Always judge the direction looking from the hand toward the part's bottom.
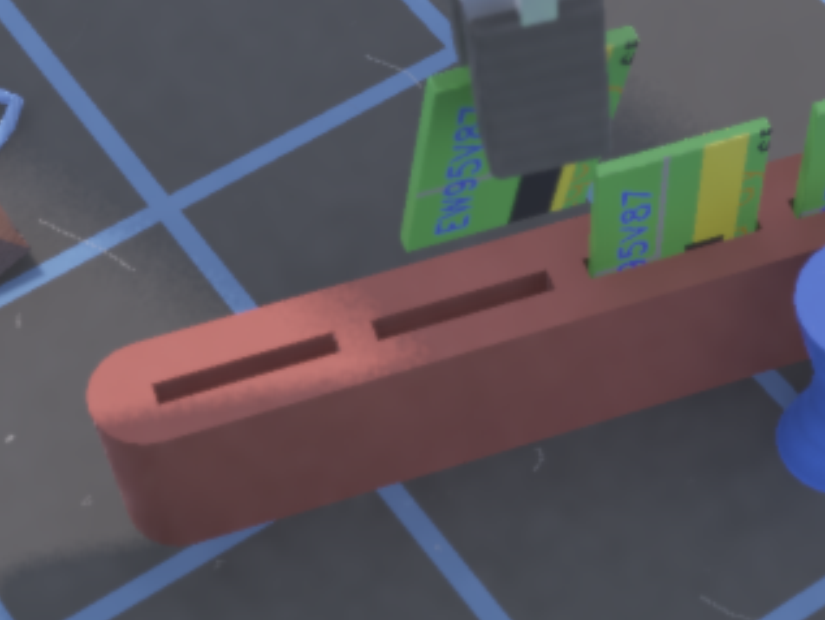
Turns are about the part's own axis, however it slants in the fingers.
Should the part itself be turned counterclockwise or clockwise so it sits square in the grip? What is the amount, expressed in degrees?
Clockwise, 12 deg

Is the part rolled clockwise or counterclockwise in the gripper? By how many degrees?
Counterclockwise, 12 deg
